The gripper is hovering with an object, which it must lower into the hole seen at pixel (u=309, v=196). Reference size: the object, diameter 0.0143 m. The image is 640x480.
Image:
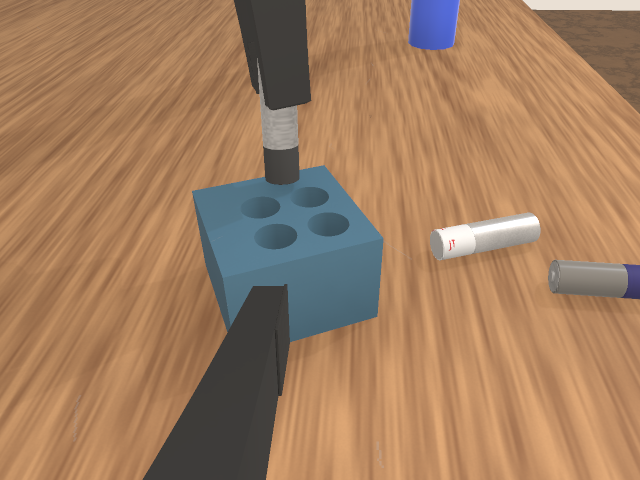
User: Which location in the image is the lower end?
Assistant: (282, 179)
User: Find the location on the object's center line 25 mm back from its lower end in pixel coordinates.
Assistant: (279, 119)
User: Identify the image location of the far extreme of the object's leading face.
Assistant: (282, 173)
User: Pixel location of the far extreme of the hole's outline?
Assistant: (308, 186)
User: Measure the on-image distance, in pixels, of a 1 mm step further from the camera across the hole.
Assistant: 1.3
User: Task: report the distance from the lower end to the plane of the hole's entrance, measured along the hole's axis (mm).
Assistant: 3.3 mm
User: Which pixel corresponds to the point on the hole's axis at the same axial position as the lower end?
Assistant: (309, 189)
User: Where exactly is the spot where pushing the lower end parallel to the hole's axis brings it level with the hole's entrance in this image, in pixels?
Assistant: (282, 185)
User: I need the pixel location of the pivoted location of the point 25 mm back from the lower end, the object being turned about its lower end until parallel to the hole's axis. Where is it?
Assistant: (279, 123)
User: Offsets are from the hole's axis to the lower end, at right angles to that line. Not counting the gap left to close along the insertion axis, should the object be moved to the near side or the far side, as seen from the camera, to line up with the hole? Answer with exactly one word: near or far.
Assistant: near
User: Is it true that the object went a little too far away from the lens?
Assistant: Yes
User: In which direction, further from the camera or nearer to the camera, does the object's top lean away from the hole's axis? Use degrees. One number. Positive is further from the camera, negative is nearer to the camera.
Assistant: 10
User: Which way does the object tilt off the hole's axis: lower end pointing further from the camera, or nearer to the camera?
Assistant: Nearer
